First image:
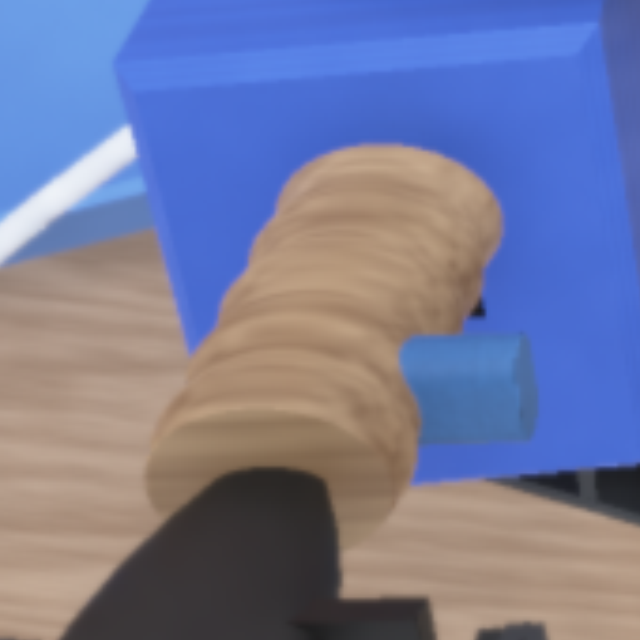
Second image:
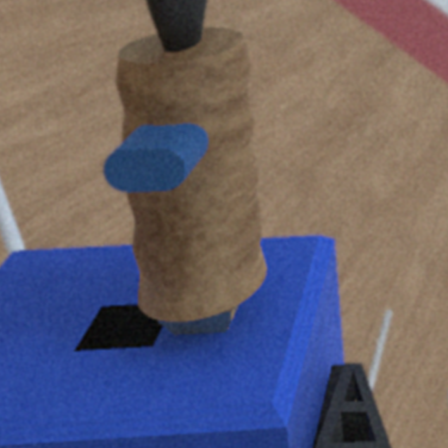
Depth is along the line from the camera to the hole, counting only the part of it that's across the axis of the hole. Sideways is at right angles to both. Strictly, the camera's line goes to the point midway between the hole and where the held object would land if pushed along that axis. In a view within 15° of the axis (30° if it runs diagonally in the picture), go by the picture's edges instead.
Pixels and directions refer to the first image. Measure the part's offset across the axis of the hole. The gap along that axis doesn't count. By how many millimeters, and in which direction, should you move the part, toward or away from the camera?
10 mm away from the camera
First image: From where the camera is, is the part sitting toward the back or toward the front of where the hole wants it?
front
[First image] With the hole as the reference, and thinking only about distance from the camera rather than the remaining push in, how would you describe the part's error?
Closer to the camera than the target
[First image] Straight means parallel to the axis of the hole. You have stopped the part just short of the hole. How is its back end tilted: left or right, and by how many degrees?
Left, 4°
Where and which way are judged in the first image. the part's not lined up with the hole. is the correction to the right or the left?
to the right
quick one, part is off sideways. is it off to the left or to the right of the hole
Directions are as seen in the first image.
to the left
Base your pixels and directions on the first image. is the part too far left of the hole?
yes
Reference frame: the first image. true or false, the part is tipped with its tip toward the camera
true
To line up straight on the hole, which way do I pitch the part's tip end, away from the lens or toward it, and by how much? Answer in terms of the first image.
Away from the lens, 2°
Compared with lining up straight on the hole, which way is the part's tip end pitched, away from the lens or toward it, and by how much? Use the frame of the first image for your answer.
Toward the lens, 2°
